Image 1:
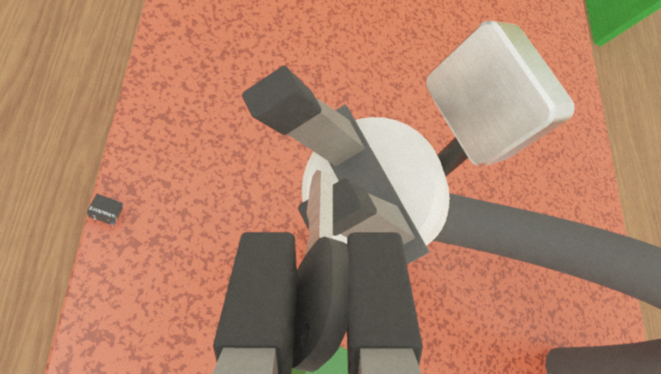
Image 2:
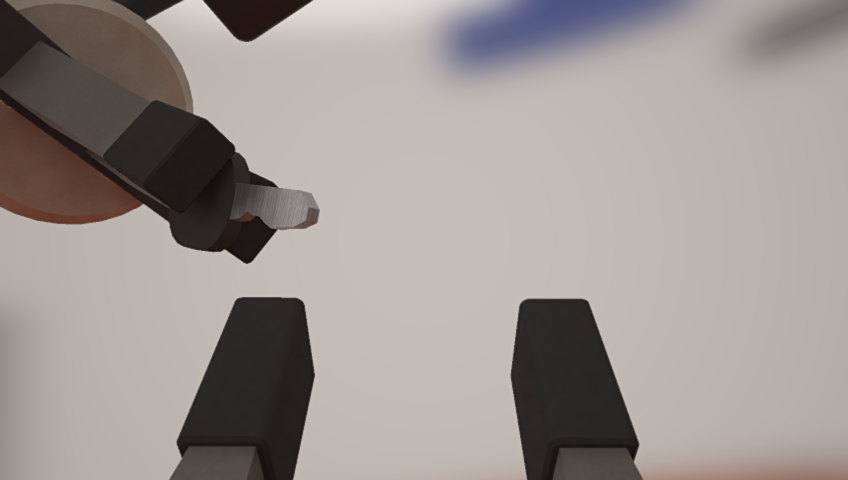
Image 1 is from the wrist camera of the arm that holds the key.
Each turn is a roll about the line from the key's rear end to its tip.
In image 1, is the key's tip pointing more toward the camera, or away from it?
away

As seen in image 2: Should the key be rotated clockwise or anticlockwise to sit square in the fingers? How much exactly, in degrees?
clockwise, 25°
